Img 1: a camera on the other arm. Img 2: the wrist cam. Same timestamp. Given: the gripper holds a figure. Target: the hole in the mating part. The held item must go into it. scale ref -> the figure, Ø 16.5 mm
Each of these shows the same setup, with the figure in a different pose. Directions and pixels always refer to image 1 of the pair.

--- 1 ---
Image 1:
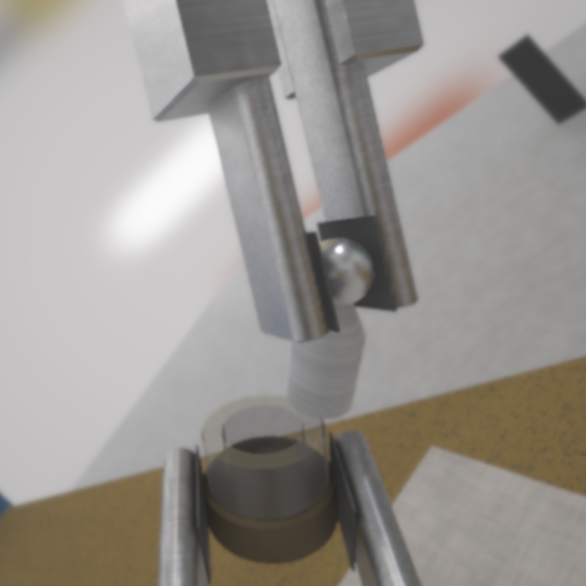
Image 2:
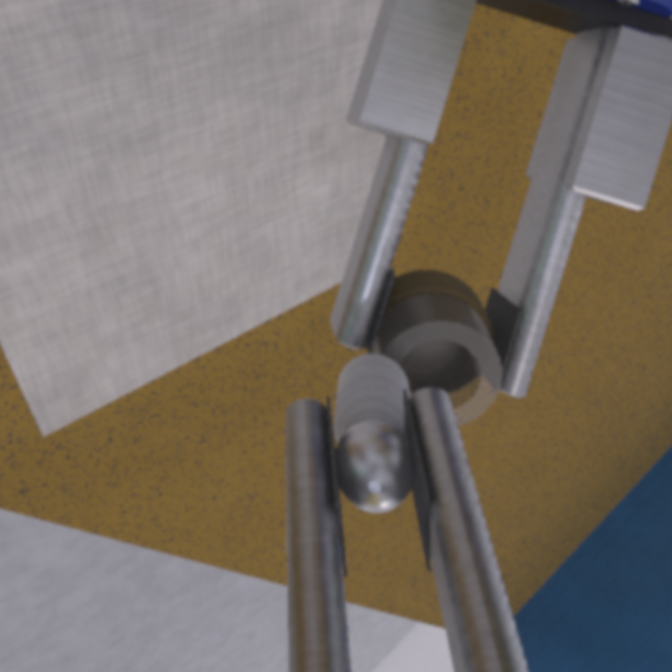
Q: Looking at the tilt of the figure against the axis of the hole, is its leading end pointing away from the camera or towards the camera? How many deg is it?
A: Away, 12°

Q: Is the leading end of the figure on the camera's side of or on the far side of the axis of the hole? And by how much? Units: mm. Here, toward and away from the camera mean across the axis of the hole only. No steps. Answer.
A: Far side, 7 mm
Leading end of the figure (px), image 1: (318, 395)
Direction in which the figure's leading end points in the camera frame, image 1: [-0.02, 0.90, 0.43]

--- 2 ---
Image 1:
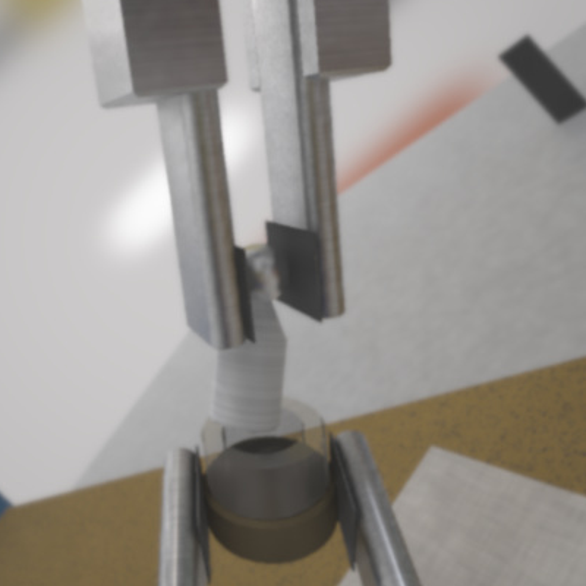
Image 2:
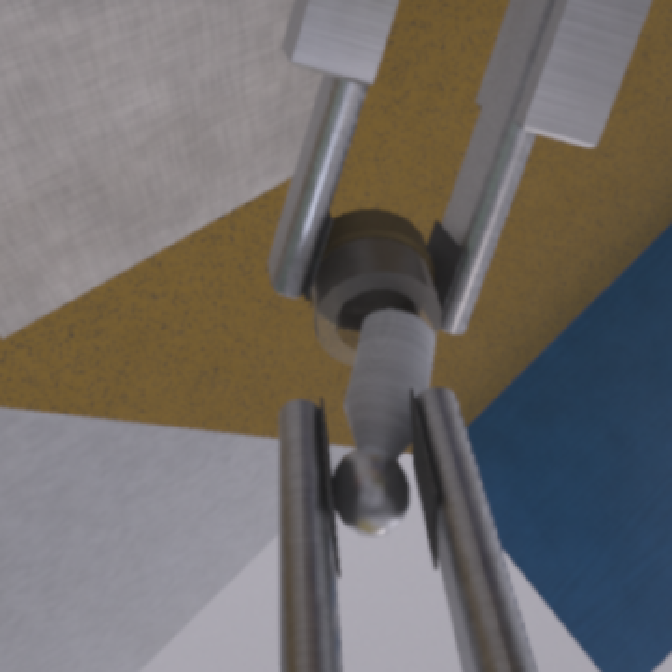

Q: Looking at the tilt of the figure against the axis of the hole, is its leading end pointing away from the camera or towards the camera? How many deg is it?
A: Towards, 18°

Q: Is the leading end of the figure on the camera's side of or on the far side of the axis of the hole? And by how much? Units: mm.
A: Camera's side, 1 mm
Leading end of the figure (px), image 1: (244, 422)
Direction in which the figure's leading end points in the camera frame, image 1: [-0.10, 0.99, -0.07]

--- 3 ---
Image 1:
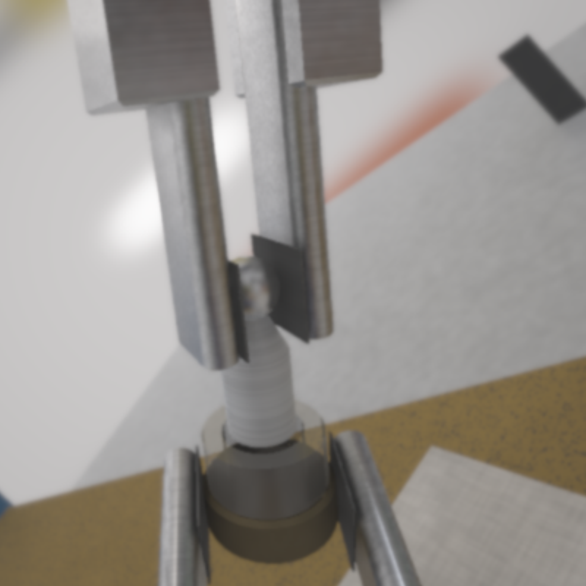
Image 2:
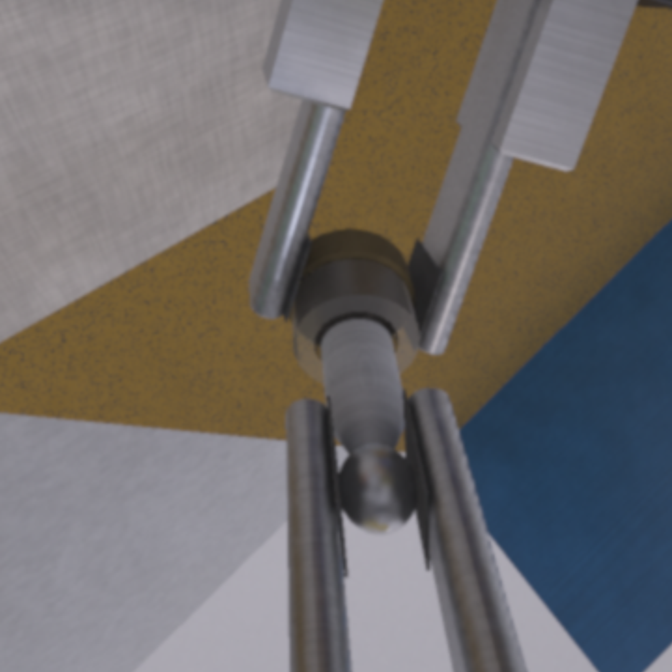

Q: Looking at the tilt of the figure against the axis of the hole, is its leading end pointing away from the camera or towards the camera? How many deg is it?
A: 0°

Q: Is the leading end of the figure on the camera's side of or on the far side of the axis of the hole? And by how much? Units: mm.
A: 0 mm
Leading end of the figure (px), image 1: (262, 427)
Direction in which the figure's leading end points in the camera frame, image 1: [0.12, 0.97, 0.22]

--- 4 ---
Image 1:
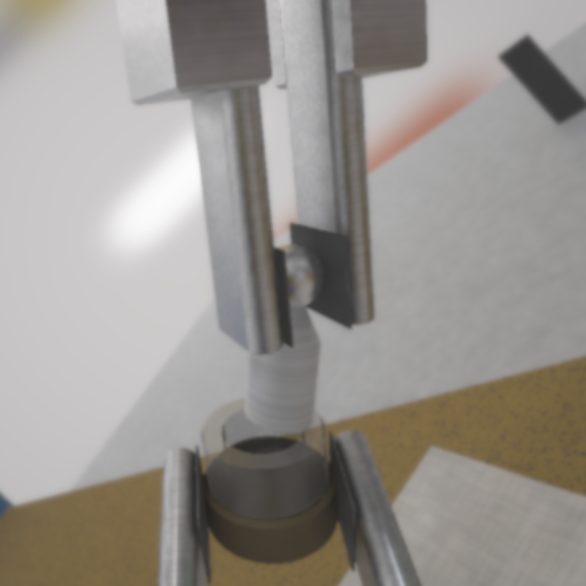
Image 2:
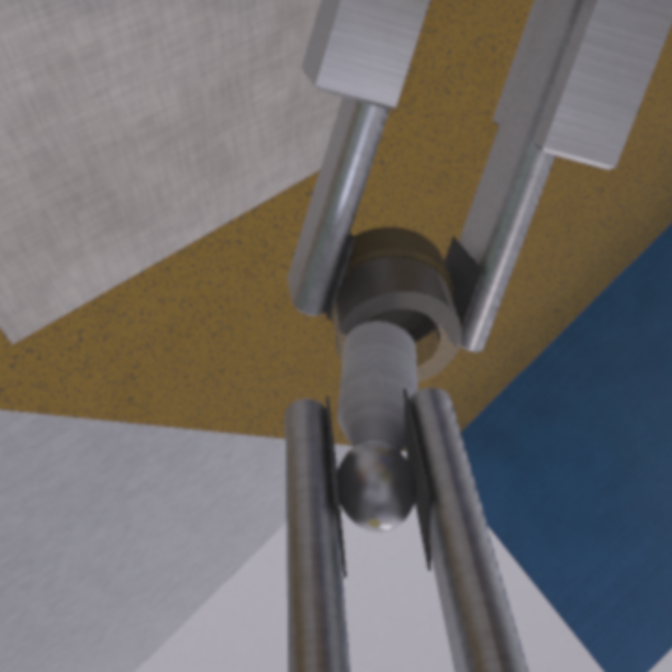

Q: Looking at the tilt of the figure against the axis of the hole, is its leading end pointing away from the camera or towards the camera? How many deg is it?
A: Towards, 1°

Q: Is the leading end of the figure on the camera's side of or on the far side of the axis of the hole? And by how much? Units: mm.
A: Far side, 2 mm
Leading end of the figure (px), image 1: (278, 415)
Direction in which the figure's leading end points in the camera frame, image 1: [-0.04, 0.98, 0.21]

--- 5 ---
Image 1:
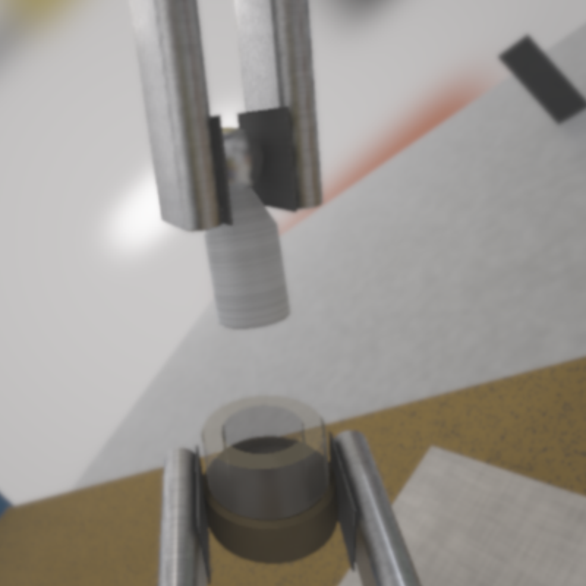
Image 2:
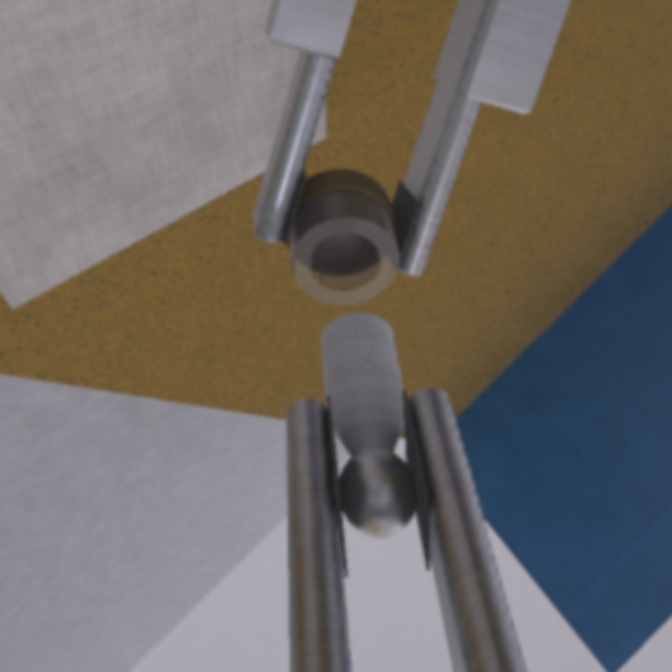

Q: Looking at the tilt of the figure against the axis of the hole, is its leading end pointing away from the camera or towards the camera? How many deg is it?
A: Towards, 6°

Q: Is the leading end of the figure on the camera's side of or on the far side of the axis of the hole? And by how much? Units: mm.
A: Camera's side, 2 mm
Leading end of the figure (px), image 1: (254, 318)
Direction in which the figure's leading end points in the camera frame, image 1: [0.16, 0.98, 0.10]

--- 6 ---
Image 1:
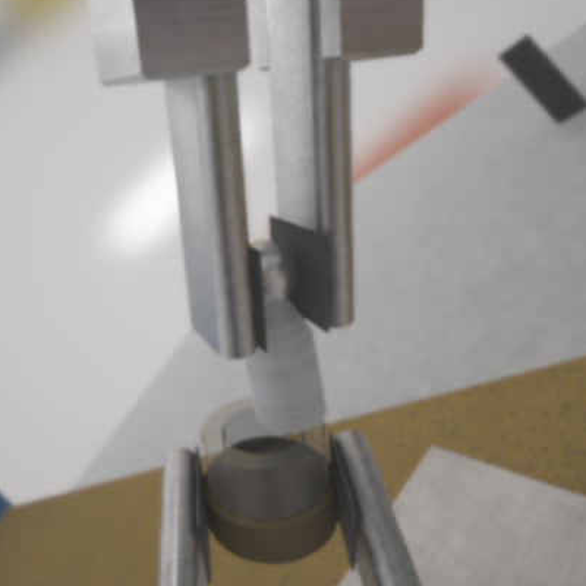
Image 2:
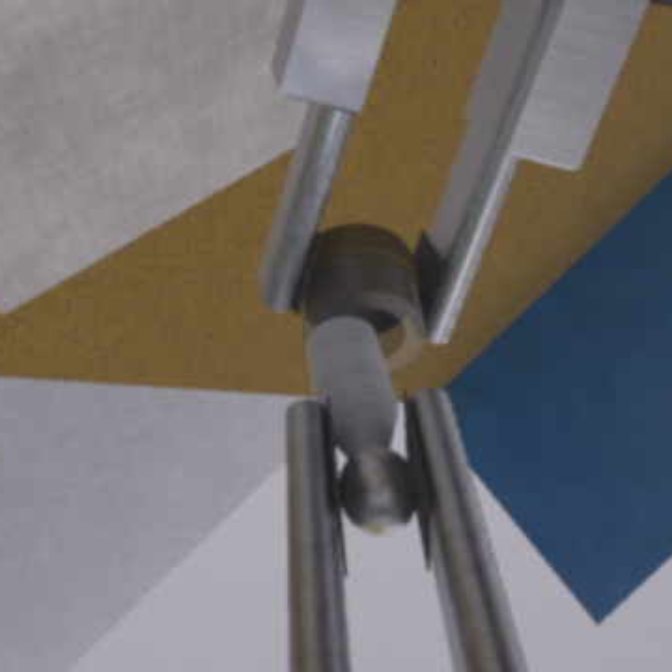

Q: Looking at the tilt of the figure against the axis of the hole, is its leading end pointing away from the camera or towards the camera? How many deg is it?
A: Away, 3°

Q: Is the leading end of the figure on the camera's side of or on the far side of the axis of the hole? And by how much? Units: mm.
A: Camera's side, 1 mm
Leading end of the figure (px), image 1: (291, 412)
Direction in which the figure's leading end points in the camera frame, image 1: [0.22, 0.94, 0.25]
